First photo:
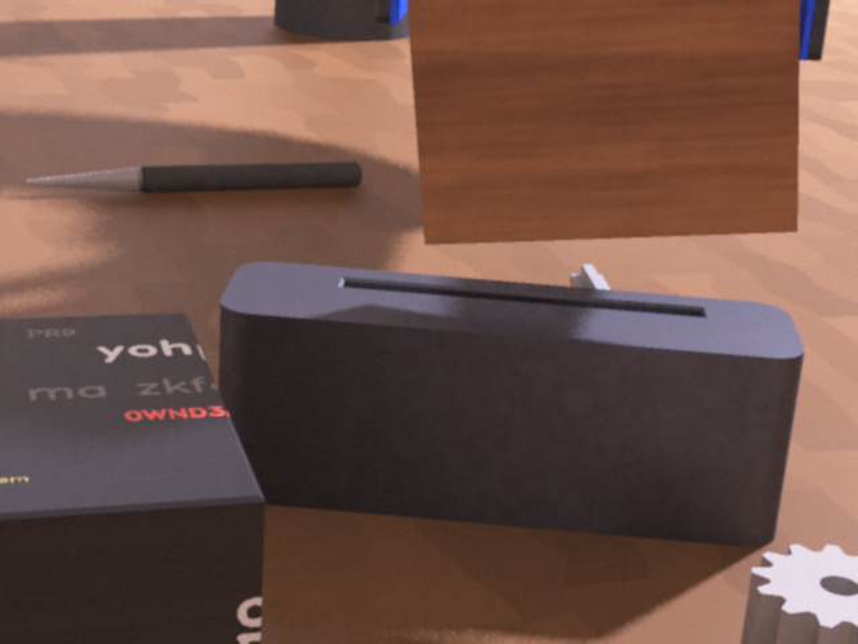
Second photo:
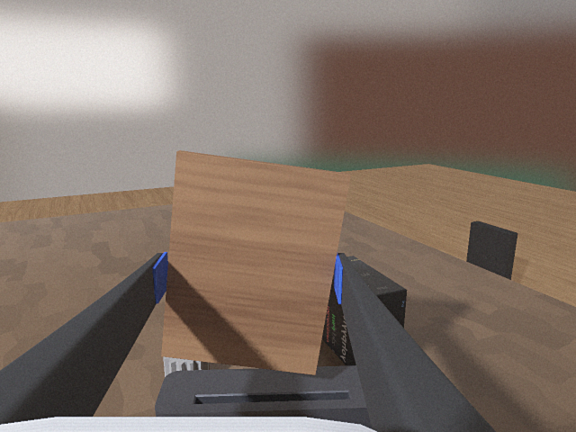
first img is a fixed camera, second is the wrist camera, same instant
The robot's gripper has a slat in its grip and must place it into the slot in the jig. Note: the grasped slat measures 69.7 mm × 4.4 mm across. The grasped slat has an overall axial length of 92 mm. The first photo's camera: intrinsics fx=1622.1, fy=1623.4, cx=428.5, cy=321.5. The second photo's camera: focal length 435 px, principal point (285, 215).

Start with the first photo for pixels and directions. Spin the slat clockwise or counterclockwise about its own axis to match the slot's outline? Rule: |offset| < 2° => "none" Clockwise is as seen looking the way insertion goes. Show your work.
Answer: Across its bottom, its midline runs from (425, 241) to (796, 228)
Matched to the slot, that would run from (425, 244) to (795, 226)
So it's rolled about 3° clockwise
Answer: counterclockwise

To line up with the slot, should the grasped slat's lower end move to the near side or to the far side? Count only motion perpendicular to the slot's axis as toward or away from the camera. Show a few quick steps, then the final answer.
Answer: The first photo: bottom at (608, 235), slot at (522, 297)
The second photo: bottom at (239, 363), slot at (272, 397)
Let g be the gap along the axis, d the offset away from the first photo's camera, and s the offset to the right in the first photo
s ≈ 15.3 mm
In the first photo it looks 13.1 mm out along the axis: 0.94 g + 0.33 d - 0.01 s = 13.1
In the second photo it looks 14.5 mm out along the axis: 0.79 g - 0.62 d + 0.02 s = 14.5
Solving: g = 15.3 mm, d = -3.4 mm
Answer: far side

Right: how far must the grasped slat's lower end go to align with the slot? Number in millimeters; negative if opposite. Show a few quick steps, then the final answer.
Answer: Bottom at (608, 235), slot at (522, 297)
Gap along the axis ≈ 15.2 mm
Pushed straight in, it lands at (600, 310)
Its miss has a component of 79.1 px right
Scale that way ≈ 5.18 px/mm
Offset = 79.1 / 5.18 = 15.3 mm
Answer: -15.3
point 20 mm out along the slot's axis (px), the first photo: (531, 198)
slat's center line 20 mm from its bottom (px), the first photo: (605, 132)
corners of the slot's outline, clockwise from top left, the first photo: (344, 278), (701, 307), (703, 316), (341, 286)
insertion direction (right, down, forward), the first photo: [-0.07, 0.94, 0.35]
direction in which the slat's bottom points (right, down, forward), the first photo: [0.07, 0.94, 0.35]
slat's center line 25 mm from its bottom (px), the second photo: (245, 313)
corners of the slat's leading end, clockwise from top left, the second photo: (163, 351), (314, 369), (315, 375), (161, 356)
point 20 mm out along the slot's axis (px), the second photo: (272, 358)
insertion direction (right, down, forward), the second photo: [0.00, 0.96, 0.27]
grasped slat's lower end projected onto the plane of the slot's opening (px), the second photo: (240, 391)

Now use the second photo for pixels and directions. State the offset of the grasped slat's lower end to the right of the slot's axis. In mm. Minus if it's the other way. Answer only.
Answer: -14.9

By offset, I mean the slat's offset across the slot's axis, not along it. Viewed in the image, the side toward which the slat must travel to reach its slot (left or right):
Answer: Right
